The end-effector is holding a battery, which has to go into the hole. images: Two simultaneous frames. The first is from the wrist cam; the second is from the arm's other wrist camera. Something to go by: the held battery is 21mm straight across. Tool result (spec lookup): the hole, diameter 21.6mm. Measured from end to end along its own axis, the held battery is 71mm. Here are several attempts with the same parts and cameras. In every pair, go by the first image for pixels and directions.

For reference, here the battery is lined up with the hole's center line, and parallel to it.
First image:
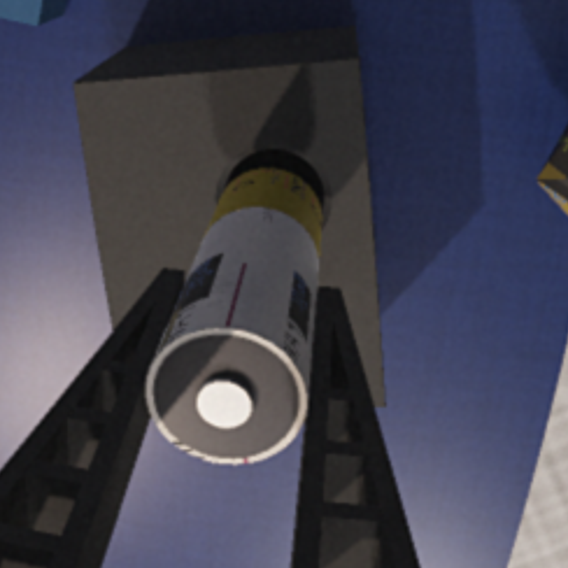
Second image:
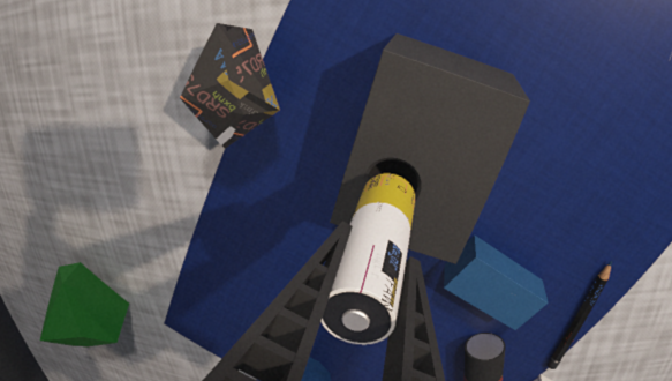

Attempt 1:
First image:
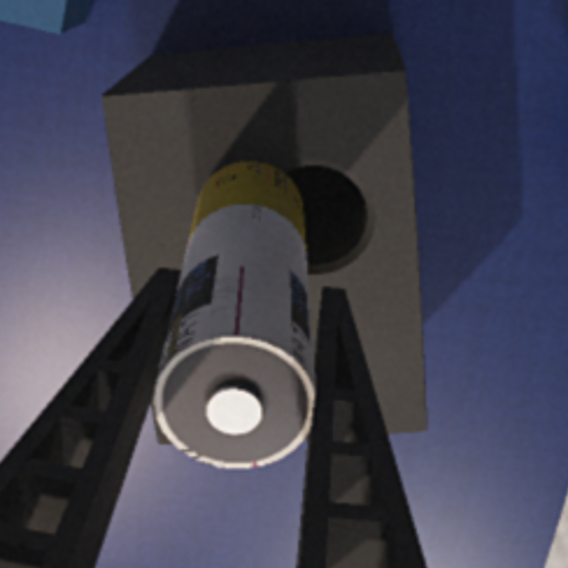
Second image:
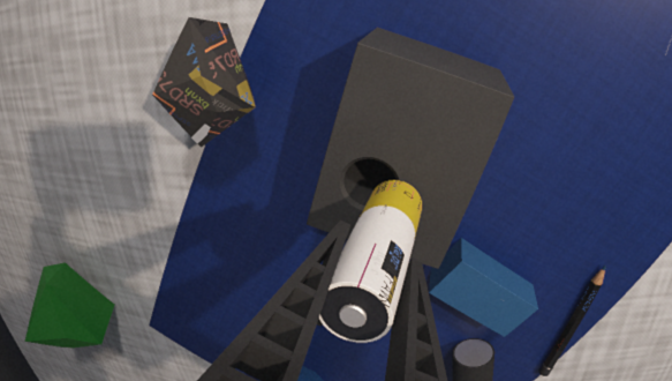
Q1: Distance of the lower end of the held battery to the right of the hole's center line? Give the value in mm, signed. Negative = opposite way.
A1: -12.8
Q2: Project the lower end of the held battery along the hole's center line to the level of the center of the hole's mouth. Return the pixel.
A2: (250, 207)

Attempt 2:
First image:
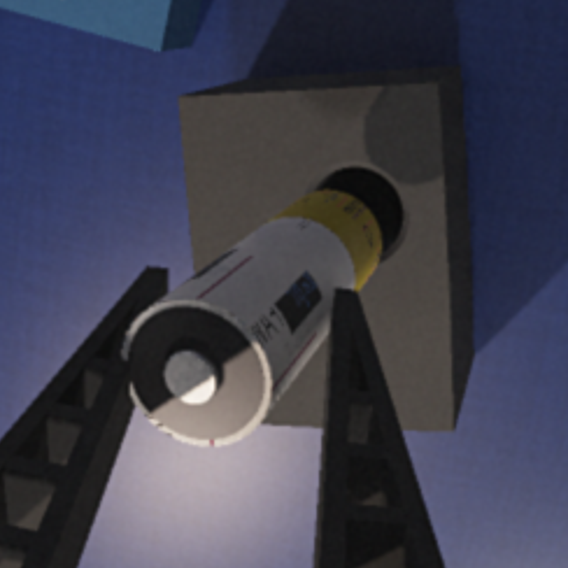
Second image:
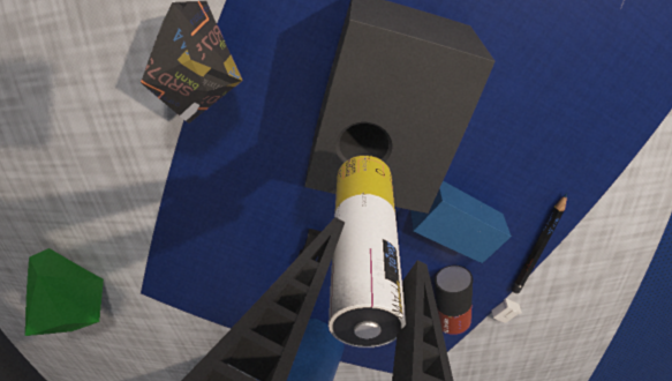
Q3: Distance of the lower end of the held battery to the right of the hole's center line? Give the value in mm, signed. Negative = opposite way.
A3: -0.1
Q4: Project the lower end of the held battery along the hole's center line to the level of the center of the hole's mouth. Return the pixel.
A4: (354, 215)

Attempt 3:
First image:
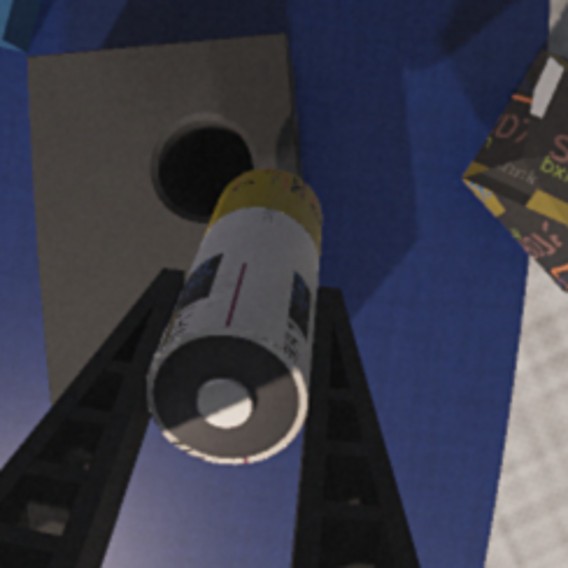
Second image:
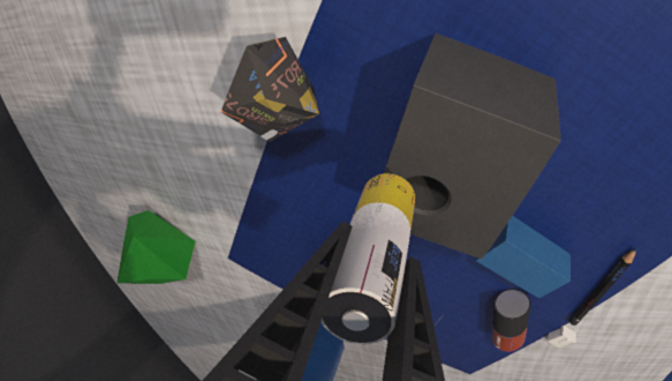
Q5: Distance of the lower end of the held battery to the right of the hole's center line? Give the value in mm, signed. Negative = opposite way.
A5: +15.5
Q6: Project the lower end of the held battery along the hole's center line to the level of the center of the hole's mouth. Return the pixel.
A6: (274, 216)

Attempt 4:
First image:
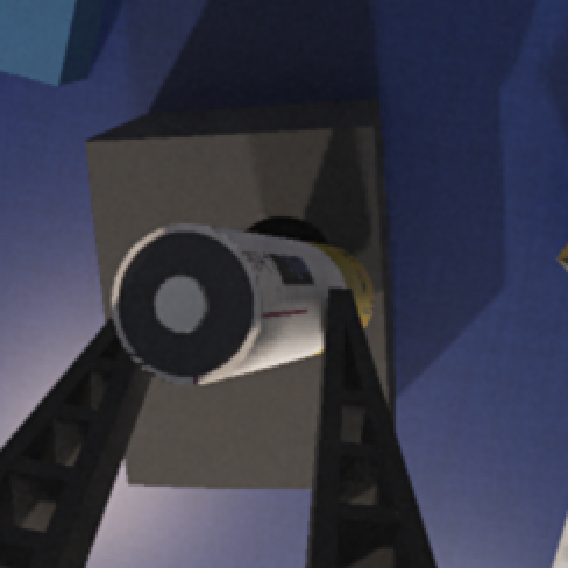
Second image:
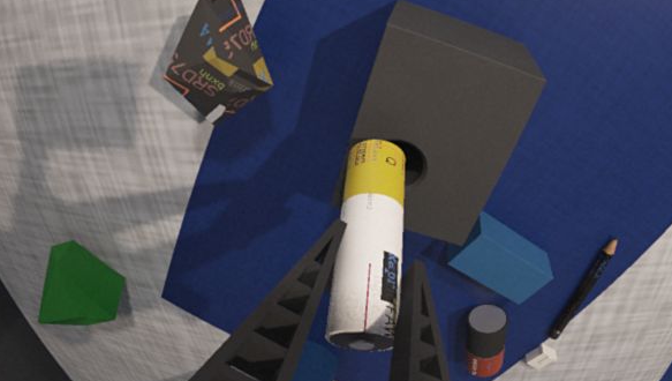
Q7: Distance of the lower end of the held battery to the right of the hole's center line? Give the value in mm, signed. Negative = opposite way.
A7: +9.7
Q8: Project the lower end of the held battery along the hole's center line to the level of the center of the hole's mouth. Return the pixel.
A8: (325, 288)

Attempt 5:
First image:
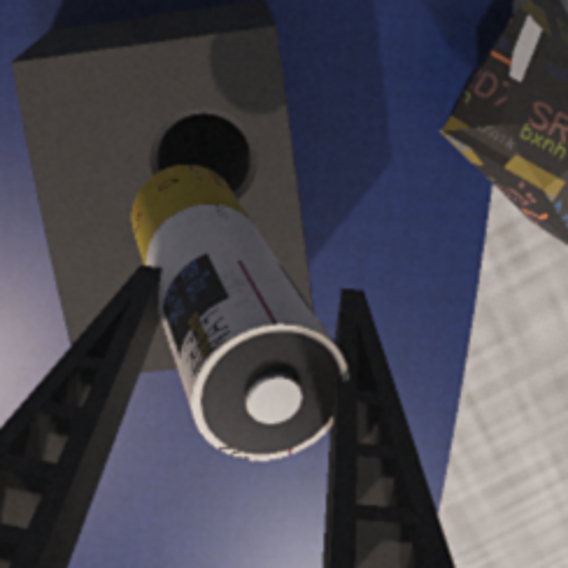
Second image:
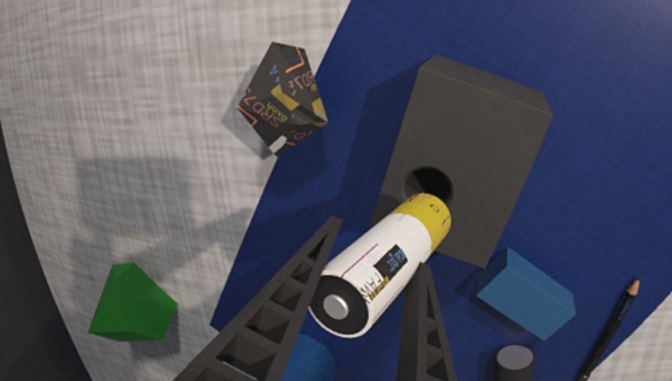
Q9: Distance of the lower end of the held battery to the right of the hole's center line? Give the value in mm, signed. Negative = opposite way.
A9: -3.4
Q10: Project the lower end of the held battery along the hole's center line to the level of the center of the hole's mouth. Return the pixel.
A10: (188, 171)
